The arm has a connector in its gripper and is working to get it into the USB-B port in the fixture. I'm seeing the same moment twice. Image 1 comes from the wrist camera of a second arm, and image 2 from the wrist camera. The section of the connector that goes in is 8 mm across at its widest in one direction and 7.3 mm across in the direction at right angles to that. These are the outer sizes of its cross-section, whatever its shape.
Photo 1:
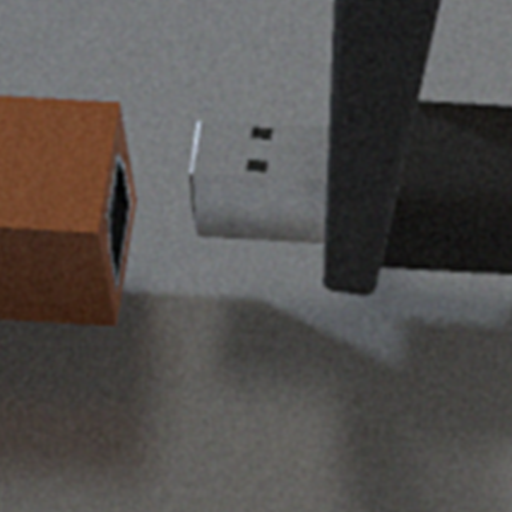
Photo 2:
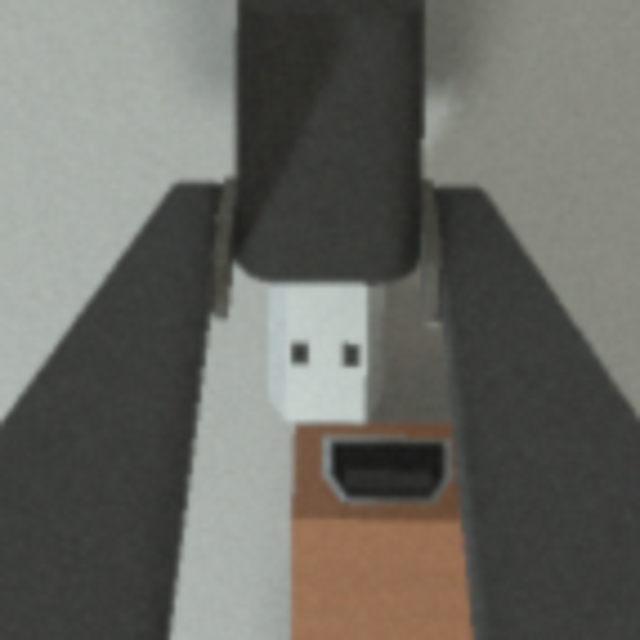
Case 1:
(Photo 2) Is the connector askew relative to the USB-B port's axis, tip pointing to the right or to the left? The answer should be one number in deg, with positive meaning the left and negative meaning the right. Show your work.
Tip at (325, 397)
30 mm back along its center line: (331, 9)
If it were straight, that would be at (331, 8)
The difference has a component of 0.1 px to the right
At about 15.1 px/mm, that's 0.1 / 15.1 = 0.0 mm
Its back end leans asin(0.0 / 30) = 0° that way
Final answer: 0
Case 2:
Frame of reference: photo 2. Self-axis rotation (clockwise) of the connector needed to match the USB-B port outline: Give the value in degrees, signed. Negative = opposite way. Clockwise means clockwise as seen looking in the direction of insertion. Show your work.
Across its tip, its midline runs from (269, 396) to (381, 398)
Matched to the USB-B port, that would run from (269, 396) to (381, 398)
So it's rolled about 0°
Final answer: 0
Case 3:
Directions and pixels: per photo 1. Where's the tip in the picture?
(197, 173)
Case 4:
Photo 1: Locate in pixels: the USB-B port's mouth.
(118, 215)
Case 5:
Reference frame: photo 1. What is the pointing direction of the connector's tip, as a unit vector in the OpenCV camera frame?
[-1.00, -0.06, 0.04]
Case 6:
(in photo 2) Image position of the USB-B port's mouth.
(387, 469)
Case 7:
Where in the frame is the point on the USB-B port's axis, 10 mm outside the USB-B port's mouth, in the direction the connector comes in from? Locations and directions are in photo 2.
(391, 351)
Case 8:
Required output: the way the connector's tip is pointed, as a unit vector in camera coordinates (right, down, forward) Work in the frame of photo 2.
[-0.01, 0.89, 0.45]
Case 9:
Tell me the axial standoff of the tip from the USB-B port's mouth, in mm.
6.4
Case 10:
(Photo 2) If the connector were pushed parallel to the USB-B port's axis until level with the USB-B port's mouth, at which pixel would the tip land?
(324, 472)
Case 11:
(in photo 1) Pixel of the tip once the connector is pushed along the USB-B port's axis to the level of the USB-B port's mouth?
(124, 169)
